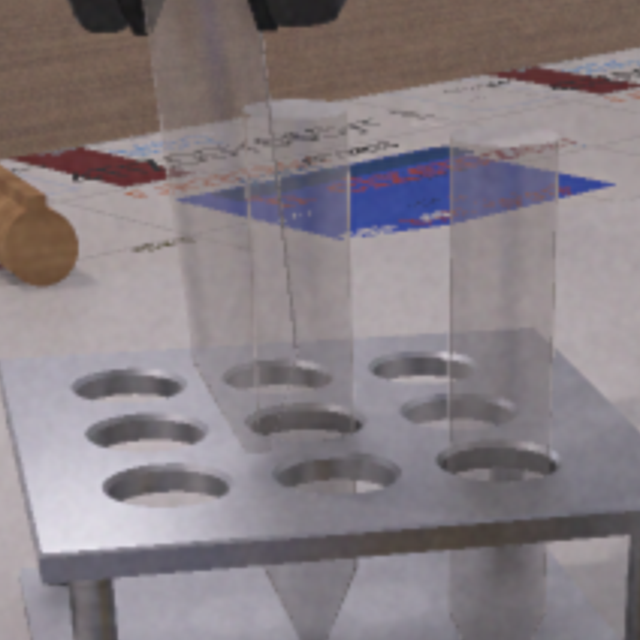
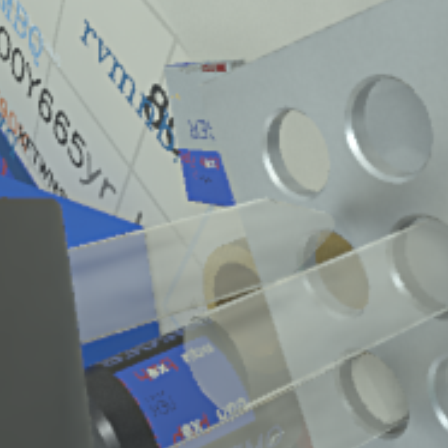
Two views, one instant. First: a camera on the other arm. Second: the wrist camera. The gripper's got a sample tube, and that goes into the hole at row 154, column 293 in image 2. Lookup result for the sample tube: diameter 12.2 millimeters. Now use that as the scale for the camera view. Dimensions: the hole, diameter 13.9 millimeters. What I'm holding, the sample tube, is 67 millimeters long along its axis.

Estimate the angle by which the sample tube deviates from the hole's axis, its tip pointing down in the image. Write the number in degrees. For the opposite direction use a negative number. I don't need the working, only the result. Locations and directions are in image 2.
4.1
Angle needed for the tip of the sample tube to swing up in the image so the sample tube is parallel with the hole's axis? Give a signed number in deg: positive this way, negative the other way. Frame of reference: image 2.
4.1
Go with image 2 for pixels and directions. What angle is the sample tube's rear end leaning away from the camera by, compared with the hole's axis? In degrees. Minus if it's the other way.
-1.6
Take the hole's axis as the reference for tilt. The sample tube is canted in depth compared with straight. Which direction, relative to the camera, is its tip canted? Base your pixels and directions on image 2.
Away from the camera
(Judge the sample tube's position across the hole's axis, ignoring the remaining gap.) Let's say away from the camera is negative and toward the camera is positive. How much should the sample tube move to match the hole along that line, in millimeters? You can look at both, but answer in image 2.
-3.7 mm
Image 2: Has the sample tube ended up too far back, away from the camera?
No
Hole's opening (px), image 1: (168, 484)
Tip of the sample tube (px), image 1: (257, 449)
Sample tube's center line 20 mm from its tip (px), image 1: (235, 278)
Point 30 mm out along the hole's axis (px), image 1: (149, 217)
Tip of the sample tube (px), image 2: (327, 222)
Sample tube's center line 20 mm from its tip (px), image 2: (222, 253)
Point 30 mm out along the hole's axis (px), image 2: (134, 208)
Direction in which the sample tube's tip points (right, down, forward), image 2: [0.87, -0.21, 0.45]
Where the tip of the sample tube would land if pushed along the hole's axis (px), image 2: (336, 219)
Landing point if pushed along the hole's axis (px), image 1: (257, 464)
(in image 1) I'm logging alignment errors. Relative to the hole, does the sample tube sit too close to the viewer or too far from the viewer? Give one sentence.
It sits too far from the viewer.
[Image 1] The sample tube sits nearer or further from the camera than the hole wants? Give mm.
Further, 6.2 mm.
